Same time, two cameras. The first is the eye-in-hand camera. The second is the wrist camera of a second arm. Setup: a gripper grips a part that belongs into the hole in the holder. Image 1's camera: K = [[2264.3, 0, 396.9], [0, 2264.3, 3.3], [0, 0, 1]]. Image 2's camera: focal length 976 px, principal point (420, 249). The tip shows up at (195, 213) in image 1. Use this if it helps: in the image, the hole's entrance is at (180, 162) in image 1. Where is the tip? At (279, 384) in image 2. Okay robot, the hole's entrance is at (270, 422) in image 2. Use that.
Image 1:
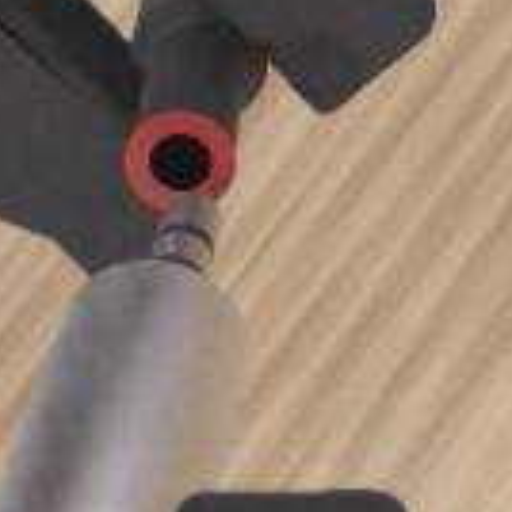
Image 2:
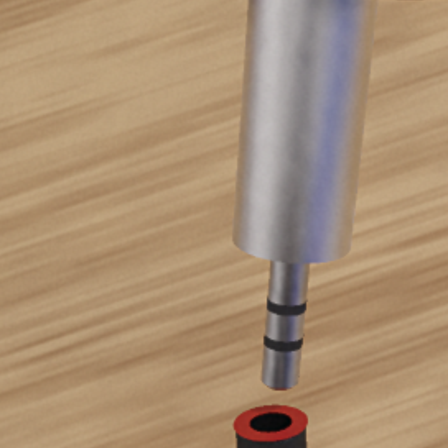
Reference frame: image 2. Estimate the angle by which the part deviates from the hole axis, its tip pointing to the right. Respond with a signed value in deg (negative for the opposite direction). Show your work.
Tip at (279, 384)
30 mm back along its center line: (308, 60)
If it were straight, that would be at (266, 56)
The difference has a component of 41.4 px to the right
At about 12.25 px/mm, that's 41.4 / 12.25 = 3.4 mm
Its tail end leans asin(3.4 / 30) = 7° that way, so its tip points to the left
=> -7

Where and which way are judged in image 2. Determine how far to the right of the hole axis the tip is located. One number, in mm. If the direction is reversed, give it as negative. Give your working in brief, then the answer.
Tip at (279, 384), hole at (270, 422)
Gap along the axis ≈ 2.8 mm
Pushed straight in, it lands at (280, 411)
Its miss has a component of 10.1 px to the right
Scale that way ≈ 11.0 px/mm
Offset = 10.1 / 11.0 = 0.9 mm
=> 0.9

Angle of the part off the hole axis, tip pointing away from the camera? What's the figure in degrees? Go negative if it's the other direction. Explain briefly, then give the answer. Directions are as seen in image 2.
If it were straight, the part would be seen about 64° from end-on
It's seen about 62° from end-on
Its tail end leans 64 - 62 = 2° nearer to the camera, so its tip points further from the camera
=> 2

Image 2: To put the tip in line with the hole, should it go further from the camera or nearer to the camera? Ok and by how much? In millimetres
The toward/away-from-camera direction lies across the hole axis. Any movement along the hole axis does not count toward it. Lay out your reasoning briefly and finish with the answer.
Image 2: tip at (279, 384), hole at (270, 422)
Image 1: tip at (195, 213), hole at (180, 162)
Let g be the gap along the axis, d the offset away from image 2's camera, and s the offset to the right in image 2
s ≈ 0.9 mm
In image 2 it looks 3.4 mm out along the axis: 0.88 g + 0.48 d = 3.4
In image 1 it looks 1.4 mm across the axis (right is positive): 0.88 d - 0.48 s = 1.4
Solving: g = 2.7 mm, d = 2.1 mm
=> 2.1 mm nearer

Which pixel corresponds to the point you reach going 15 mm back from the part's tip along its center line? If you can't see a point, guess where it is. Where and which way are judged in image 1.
(152, 352)

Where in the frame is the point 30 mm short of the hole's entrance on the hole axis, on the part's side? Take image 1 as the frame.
(136, 424)

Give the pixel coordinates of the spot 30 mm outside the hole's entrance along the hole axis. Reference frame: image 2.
(256, 94)

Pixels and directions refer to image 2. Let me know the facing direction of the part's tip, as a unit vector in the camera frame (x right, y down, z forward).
[-0.13, 0.94, 0.33]

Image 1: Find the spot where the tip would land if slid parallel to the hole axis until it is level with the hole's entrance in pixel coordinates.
(198, 192)
